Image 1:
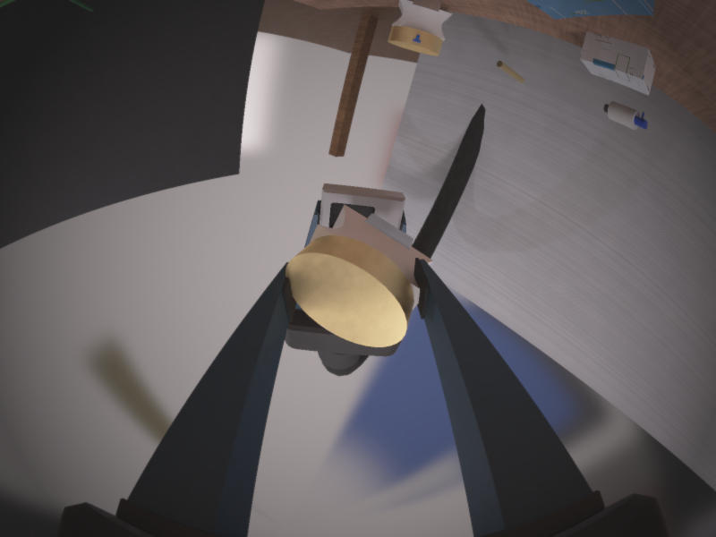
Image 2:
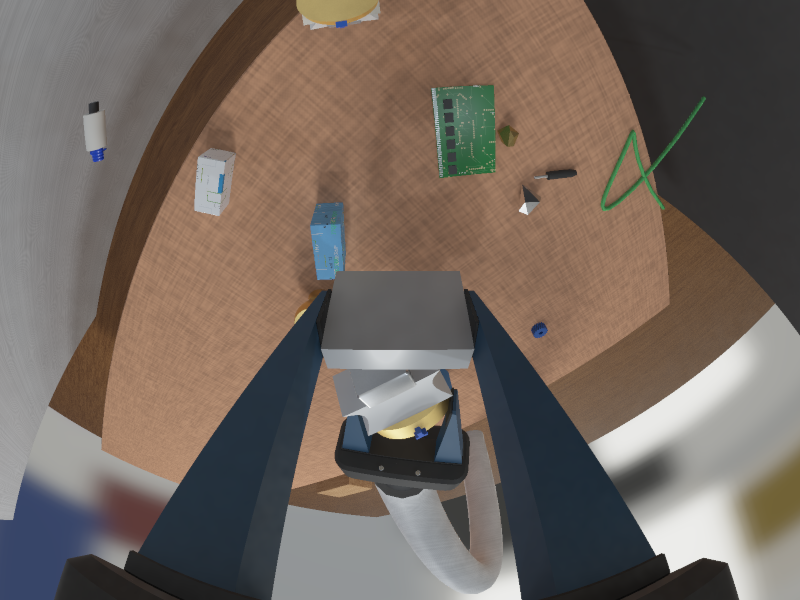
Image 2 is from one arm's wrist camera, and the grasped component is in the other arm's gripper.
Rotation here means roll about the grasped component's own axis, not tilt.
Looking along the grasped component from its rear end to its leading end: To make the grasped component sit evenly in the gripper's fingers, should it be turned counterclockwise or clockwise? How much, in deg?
28.3 degrees counterclockwise
